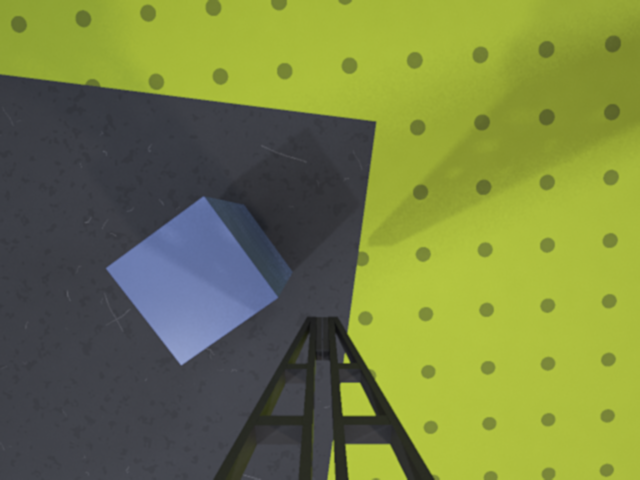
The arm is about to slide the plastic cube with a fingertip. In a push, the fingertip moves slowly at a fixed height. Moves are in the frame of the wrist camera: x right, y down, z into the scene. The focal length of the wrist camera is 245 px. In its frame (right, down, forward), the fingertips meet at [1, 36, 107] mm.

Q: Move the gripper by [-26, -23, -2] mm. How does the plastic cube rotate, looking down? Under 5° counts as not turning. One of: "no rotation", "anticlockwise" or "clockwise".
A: anticlockwise

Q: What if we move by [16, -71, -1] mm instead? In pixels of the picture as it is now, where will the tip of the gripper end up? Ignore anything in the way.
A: [358, 158]
